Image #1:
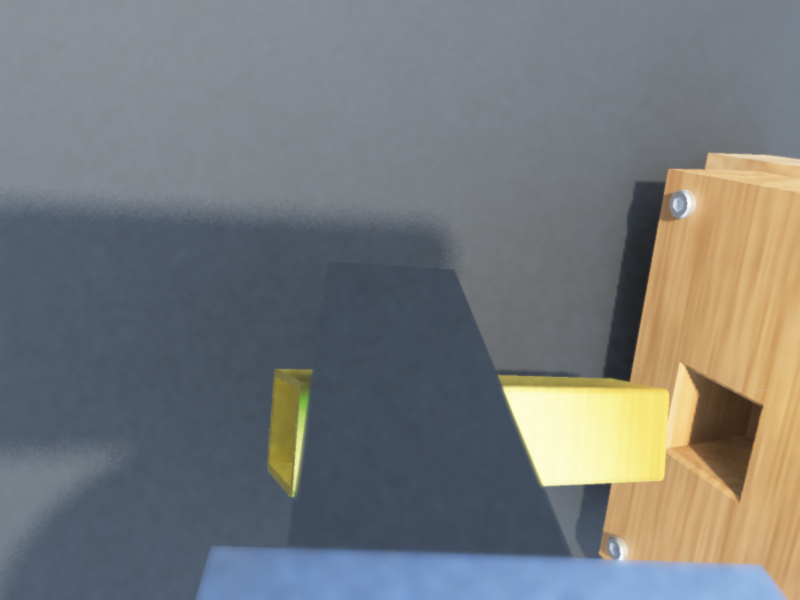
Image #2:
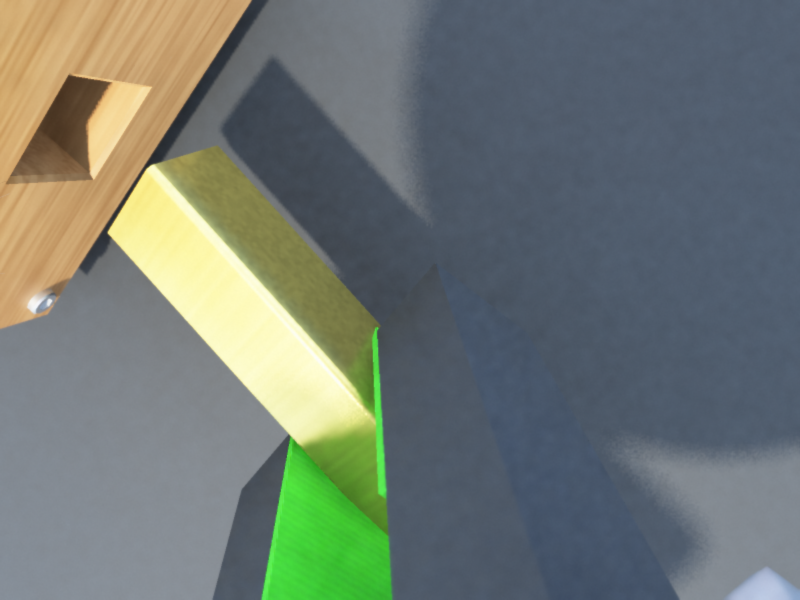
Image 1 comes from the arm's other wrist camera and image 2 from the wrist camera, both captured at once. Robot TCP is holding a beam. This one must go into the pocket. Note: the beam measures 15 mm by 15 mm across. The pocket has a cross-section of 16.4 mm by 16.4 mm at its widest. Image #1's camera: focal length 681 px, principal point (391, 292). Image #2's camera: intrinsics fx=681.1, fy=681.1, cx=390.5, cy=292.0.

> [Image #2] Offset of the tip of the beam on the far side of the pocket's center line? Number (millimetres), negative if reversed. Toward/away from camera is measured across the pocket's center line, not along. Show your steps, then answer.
Image #2: tip at (164, 189), pocket at (83, 132)
Image #1: tip at (633, 426), pocket at (708, 429)
Let g be the gap along the axis, d the offset away from image #2's camera, and s the offset downward in image #2
s ≈ -1.7 mm
In image #2 it looks 12.8 mm out along the axis: 0.87 g + 0.49 d = 12.8
In image #1 it looks -2.3 mm across the axis (down is positive): -0.85 d - 0.52 s = -2.3
Solving: g = 12.6 mm, d = 3.7 mm
Answer: +3.7
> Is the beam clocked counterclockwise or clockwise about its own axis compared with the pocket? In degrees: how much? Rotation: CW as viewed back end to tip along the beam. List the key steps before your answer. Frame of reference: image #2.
Across its tip, its midline runs from (143, 220) to (187, 154)
Matched to the pocket, that would run from (134, 223) to (196, 152)
So it's rolled about 16° counterclockwise
Answer: 16° counterclockwise
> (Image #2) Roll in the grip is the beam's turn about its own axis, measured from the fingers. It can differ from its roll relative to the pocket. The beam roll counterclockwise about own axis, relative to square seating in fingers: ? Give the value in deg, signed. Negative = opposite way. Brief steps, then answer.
Across its tip, its midline runs from (143, 220) to (187, 154)
Square in the fingers, that would run from (132, 223) to (197, 152)
So it's rolled about 20° counterclockwise
Answer: +20
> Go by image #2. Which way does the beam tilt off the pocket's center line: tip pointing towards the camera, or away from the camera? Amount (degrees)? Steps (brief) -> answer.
Tip at (164, 189)
30 mm back along its center line: (302, 341)
If it were straight, that would be at (317, 325)
The difference has a component of 1.2 px away from the camera
At about 0.72 px/mm, that's 1.2 / 0.72 = 1.7 mm
Its back end leans asin(1.7 / 30) = 3° that way, so its tip points towards the camera
Answer: 3° towards
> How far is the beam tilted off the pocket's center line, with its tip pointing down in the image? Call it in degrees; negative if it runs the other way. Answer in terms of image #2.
-6
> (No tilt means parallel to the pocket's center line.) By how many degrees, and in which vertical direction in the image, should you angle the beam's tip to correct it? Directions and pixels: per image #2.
6° down
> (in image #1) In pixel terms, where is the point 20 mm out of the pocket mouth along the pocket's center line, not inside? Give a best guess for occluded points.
(613, 443)
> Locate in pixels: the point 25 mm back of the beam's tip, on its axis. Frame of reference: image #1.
(509, 427)
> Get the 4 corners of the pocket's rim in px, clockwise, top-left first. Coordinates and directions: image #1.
(682, 367), (758, 407), (736, 497), (665, 448)
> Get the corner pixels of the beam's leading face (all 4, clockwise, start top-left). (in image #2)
(148, 166), (220, 144), (177, 207), (105, 235)
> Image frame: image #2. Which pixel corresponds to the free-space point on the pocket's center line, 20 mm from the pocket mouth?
(186, 225)
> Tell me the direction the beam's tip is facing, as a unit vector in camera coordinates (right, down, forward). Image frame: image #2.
[-0.67, -0.74, 0.01]
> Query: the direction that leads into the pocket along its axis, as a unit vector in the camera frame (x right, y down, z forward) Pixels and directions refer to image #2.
[-0.75, -0.66, 0.06]
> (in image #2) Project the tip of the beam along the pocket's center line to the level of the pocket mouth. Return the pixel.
(102, 133)
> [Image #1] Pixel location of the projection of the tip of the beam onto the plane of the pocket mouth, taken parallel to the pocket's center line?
(690, 418)
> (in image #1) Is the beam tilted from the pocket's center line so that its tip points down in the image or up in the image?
down
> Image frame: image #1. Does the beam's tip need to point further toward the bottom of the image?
No
